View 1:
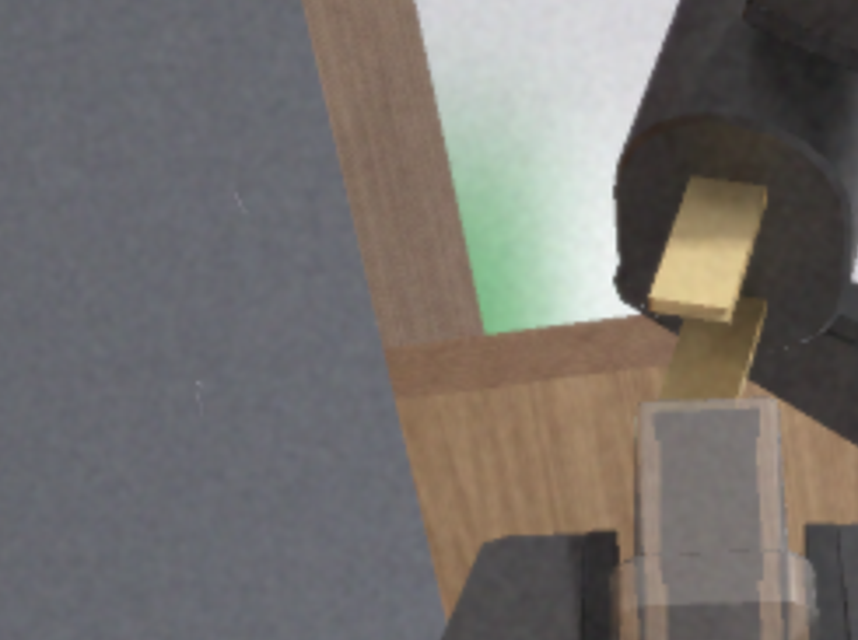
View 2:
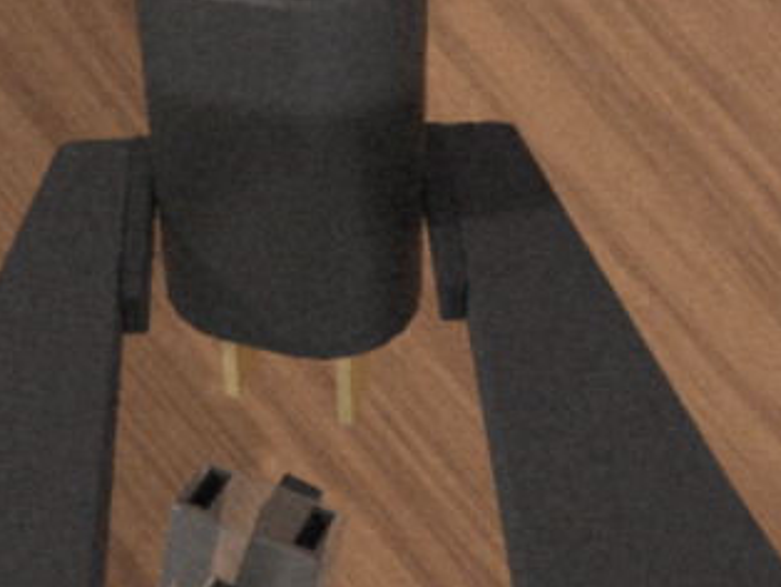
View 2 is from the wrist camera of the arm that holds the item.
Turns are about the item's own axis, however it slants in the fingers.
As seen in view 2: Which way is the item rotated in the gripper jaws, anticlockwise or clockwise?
clockwise
